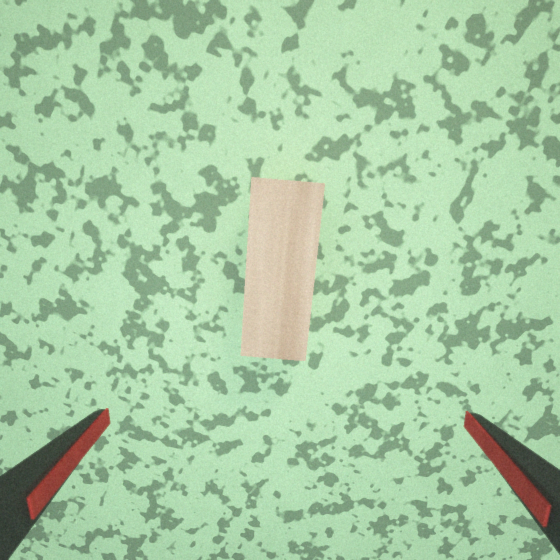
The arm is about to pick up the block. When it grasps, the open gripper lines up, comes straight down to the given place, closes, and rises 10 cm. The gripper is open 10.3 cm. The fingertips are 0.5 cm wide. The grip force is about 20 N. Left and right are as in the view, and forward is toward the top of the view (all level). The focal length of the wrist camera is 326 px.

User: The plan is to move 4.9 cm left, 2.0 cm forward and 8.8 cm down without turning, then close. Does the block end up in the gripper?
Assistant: No

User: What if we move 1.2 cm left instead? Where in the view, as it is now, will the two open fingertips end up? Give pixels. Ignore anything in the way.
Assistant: (68, 415) and (421, 418)
